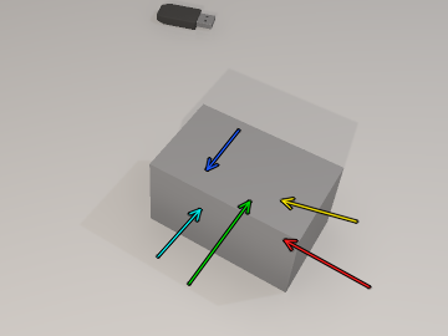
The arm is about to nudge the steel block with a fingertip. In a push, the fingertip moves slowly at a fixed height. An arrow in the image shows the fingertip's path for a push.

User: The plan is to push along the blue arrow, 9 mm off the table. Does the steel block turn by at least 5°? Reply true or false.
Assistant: true
